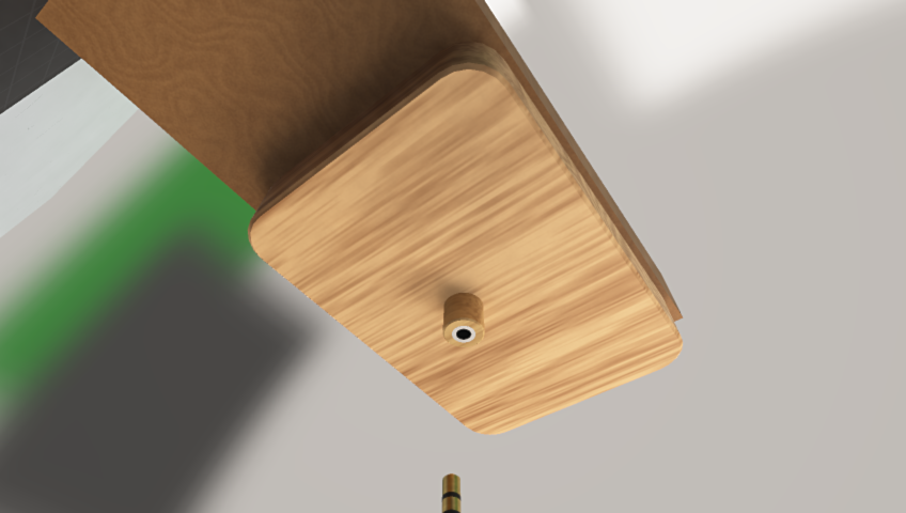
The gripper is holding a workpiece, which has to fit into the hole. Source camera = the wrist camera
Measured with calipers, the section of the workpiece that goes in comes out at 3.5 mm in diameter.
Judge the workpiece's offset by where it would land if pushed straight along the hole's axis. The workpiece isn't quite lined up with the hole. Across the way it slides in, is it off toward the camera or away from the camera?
away
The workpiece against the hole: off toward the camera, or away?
away
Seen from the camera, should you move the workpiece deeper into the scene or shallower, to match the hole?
Shallower
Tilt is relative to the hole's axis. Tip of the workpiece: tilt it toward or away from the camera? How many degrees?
Toward, 6°
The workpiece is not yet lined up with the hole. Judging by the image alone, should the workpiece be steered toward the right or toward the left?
Toward the right
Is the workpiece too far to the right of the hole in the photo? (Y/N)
N
